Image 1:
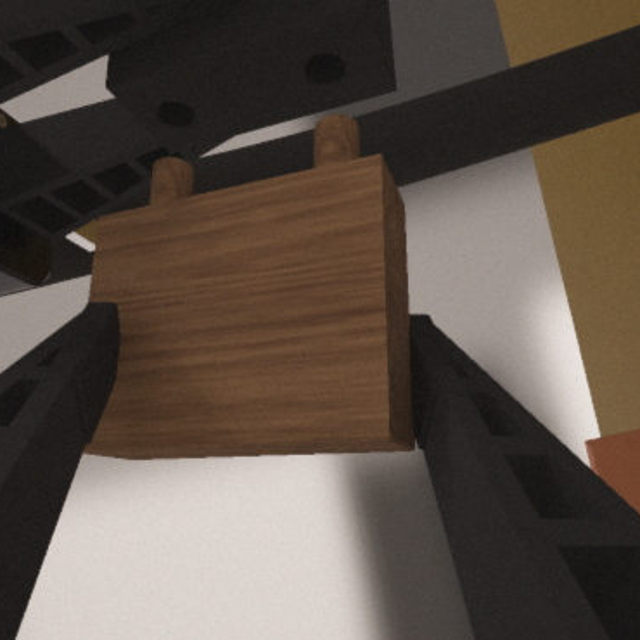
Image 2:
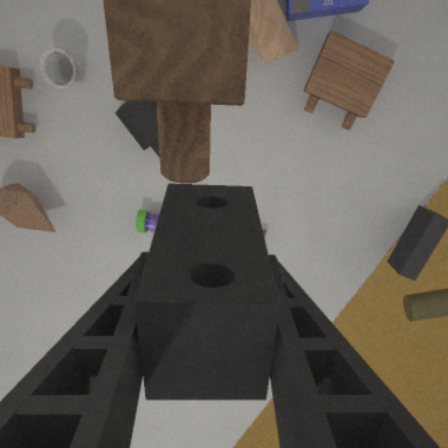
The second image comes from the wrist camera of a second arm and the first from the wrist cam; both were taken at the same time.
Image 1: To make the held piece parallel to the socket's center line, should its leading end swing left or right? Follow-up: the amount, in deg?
2° left

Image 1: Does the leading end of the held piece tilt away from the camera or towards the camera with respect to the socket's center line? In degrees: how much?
1° towards

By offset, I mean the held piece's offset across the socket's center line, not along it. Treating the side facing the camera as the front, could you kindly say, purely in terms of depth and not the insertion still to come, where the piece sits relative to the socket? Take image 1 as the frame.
In front of it

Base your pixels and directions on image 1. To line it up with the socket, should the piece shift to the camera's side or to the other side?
the other side

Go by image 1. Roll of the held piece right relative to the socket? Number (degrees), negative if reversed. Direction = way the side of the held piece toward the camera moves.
-1

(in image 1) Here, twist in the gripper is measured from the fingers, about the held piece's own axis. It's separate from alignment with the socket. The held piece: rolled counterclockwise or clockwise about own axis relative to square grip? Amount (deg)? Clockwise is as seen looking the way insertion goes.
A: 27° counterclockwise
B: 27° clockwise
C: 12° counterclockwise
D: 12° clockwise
A
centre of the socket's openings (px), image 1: x=247, y=94
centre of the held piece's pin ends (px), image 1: x=250, y=147
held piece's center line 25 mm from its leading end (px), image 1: x=245, y=264
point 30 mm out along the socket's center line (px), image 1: x=246, y=217
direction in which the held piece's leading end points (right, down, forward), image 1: [0.01, -0.96, 0.28]
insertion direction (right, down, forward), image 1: [-0.03, -0.96, 0.30]
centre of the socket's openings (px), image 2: x=212, y=230
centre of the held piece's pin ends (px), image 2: x=188, y=143
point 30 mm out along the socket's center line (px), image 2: x=215, y=84
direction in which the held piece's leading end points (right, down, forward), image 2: [-0.06, 0.81, 0.59]
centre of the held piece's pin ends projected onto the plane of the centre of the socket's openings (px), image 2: x=189, y=223
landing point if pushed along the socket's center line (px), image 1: x=250, y=73
